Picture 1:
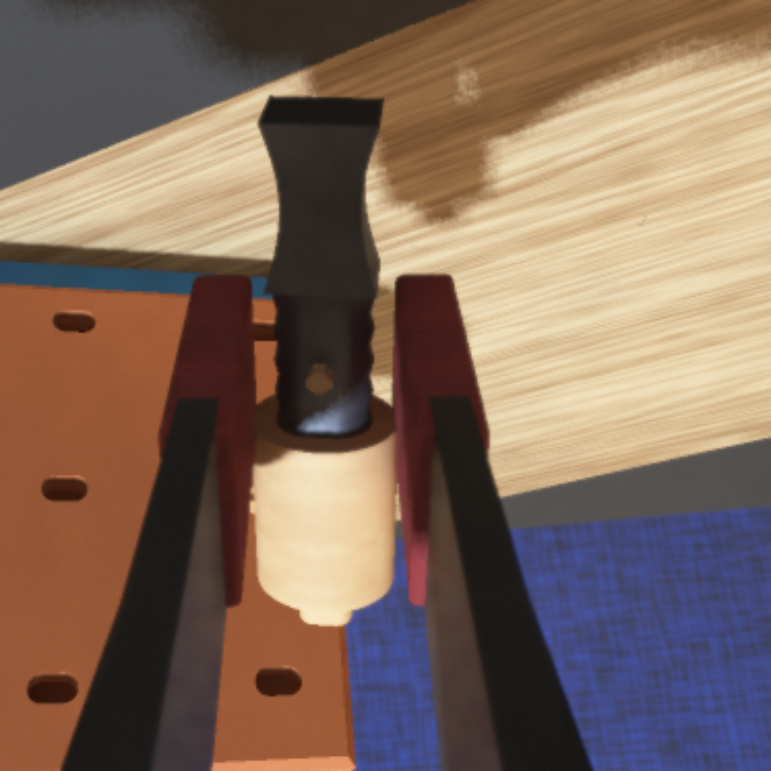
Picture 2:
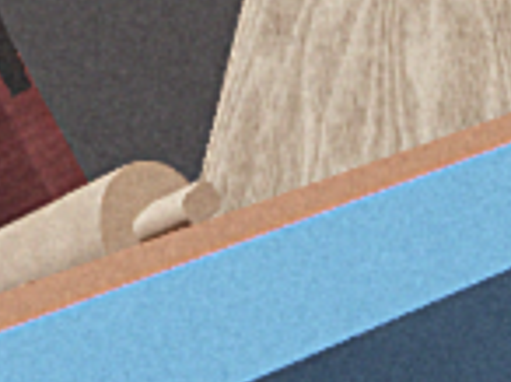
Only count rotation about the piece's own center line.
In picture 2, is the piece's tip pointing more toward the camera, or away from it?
toward

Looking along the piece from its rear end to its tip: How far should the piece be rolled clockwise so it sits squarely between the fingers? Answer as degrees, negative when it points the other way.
-6

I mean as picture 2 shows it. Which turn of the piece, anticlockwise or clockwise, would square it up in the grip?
clockwise

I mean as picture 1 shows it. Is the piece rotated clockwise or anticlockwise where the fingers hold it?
clockwise

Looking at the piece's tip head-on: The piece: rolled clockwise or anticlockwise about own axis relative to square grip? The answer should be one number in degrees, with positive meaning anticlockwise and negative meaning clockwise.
6

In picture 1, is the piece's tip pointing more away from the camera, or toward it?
away
